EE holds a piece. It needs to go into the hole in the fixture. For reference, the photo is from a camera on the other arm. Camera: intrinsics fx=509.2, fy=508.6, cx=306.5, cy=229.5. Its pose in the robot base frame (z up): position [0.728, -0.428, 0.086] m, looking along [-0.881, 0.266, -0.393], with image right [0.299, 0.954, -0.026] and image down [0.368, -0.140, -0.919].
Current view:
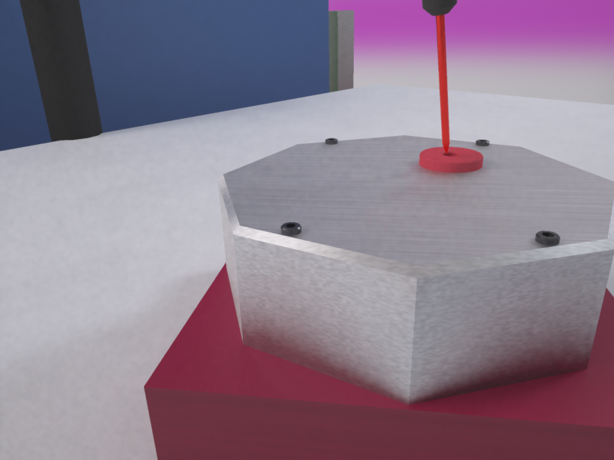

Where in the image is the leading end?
[446, 153]
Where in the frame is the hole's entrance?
[451, 153]
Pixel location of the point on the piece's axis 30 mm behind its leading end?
[441, 47]
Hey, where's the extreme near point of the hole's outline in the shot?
[451, 156]
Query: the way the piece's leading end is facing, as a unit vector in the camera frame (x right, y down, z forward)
[0.18, 0.84, 0.51]
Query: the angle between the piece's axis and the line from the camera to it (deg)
66°
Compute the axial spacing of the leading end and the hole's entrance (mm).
1.1 mm
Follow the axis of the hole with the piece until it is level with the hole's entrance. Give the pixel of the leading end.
[446, 157]
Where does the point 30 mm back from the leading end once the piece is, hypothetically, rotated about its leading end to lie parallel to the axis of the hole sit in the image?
[455, 43]
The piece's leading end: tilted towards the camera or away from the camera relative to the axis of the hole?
away
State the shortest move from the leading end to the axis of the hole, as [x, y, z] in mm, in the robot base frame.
[-2.6, 3.3, 0.0]
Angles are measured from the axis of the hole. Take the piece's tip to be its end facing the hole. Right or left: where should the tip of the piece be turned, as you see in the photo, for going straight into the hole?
left
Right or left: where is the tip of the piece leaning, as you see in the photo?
right
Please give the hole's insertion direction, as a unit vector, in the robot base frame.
[0.00, 0.00, -1.00]
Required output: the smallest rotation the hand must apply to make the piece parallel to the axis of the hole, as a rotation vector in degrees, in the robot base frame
[-11, -5, 0]
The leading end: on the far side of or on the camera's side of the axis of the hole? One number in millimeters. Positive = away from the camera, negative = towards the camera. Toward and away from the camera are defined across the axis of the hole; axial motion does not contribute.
-3.9
